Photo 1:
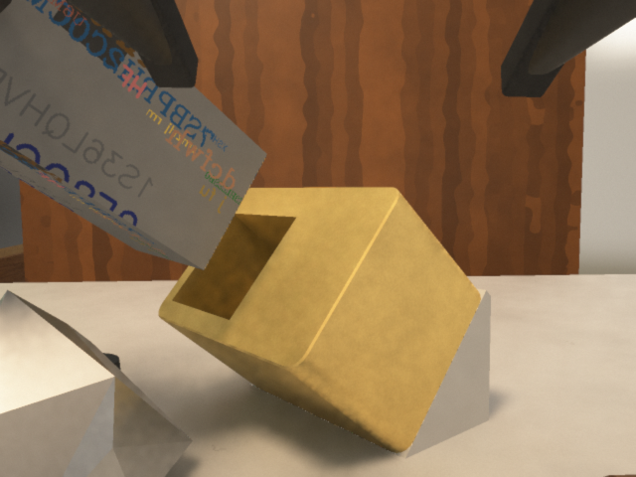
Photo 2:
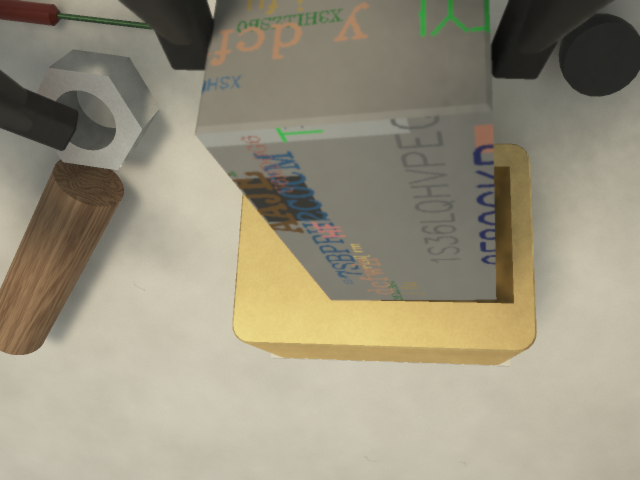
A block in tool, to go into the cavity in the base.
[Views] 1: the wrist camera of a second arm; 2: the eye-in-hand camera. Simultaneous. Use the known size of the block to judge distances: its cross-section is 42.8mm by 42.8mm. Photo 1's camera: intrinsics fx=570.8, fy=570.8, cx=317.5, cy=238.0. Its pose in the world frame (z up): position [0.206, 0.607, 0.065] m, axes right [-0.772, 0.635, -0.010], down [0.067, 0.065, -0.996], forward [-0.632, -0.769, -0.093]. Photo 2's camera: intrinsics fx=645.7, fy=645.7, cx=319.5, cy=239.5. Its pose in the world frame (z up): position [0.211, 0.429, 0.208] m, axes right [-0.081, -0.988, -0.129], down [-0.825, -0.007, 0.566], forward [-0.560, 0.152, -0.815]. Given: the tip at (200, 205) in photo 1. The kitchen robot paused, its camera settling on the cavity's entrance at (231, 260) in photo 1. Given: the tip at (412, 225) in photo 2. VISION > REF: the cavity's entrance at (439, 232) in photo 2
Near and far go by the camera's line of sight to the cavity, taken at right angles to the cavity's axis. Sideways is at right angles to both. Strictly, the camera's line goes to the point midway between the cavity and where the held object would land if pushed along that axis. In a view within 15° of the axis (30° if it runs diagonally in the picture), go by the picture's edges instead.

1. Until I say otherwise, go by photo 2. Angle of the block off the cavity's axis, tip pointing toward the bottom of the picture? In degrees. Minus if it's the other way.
7
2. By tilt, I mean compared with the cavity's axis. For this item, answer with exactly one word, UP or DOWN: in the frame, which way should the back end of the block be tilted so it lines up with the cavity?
DOWN
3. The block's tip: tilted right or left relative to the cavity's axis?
Right
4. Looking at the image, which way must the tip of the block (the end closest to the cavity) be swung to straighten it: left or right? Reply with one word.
left
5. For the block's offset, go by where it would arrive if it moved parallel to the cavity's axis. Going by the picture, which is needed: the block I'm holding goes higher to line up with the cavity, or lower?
higher
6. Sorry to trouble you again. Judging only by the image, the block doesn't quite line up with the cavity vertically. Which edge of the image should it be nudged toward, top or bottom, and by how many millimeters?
Top, 4.8 mm
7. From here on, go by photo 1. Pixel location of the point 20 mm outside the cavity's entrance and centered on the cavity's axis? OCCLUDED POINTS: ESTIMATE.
(193, 227)
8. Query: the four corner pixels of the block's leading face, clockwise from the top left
(196, 154), (265, 157), (205, 268), (140, 249)
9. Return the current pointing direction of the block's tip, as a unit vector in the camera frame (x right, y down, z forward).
[0.57, 0.49, 0.66]
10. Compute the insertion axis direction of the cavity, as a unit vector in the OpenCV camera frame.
[0.59, 0.60, 0.54]
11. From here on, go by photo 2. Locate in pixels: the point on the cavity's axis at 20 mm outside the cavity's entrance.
(441, 214)
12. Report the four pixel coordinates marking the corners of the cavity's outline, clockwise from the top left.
(371, 167), (509, 166), (514, 303), (367, 300)
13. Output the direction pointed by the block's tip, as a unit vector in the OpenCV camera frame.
[0.25, 0.37, 0.90]
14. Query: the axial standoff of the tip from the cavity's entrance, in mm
26.4 mm
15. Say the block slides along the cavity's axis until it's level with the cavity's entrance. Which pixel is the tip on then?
(413, 248)
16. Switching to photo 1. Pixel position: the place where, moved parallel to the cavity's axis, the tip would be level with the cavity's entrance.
(250, 251)
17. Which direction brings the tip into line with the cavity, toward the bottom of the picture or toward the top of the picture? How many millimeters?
Down, 7.3 mm
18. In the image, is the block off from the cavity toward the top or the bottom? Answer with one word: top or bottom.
top
